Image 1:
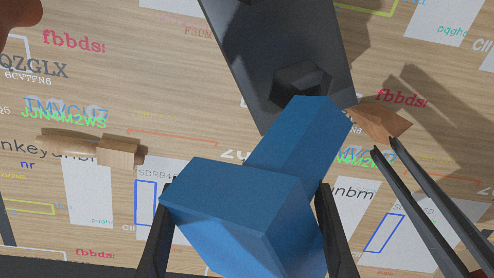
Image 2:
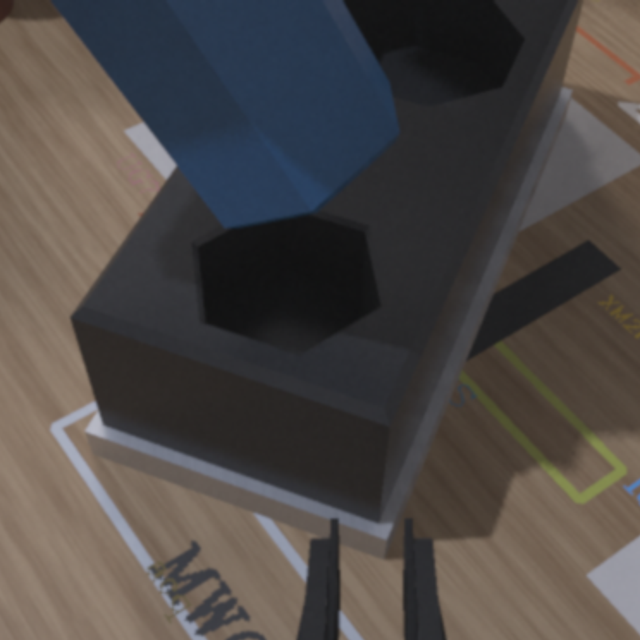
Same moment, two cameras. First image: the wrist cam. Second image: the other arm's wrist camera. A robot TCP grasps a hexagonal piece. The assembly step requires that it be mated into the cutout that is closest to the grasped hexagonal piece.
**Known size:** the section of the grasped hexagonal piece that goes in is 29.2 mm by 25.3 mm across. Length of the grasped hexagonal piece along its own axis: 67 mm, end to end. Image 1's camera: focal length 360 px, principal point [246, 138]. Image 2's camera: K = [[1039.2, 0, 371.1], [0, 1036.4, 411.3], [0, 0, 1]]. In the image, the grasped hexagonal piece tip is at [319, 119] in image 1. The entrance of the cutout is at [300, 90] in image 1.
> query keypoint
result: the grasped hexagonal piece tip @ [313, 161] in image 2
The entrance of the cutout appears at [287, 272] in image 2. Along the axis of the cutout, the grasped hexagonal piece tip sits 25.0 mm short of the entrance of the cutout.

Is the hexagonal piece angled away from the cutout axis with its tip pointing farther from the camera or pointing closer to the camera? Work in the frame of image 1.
Closer

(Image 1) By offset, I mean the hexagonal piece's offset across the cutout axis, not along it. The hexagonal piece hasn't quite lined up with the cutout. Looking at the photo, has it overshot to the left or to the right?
It has overshot to the right.

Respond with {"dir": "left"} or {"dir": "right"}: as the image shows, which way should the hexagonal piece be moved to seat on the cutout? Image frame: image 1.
{"dir": "left"}

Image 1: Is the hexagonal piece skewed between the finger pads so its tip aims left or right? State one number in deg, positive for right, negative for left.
31

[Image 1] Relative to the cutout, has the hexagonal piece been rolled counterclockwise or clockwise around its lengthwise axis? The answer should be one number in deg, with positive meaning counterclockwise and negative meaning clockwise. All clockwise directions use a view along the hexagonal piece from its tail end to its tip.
-1

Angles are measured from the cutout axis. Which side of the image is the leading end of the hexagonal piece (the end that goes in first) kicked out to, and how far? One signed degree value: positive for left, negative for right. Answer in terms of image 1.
-34°

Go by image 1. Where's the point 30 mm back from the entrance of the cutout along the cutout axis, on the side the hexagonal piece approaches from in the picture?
[309, 127]

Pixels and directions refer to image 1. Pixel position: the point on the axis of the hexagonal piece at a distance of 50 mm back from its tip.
[258, 215]

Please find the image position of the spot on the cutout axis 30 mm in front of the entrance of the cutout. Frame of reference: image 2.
[283, 115]

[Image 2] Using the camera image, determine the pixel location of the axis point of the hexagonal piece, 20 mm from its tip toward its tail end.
[225, 29]

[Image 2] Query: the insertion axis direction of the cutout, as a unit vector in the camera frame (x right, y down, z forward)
[-0.05, 0.55, 0.83]

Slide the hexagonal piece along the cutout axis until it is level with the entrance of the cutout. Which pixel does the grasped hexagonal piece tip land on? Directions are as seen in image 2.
[312, 287]

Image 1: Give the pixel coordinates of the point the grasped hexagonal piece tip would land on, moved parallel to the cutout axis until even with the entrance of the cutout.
[310, 89]

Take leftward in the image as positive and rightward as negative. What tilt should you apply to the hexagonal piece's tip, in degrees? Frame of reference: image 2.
31°

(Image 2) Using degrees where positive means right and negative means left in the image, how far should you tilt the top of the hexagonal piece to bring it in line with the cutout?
31°

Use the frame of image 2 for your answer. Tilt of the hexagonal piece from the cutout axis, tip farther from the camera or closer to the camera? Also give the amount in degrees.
Closer, 15 degrees
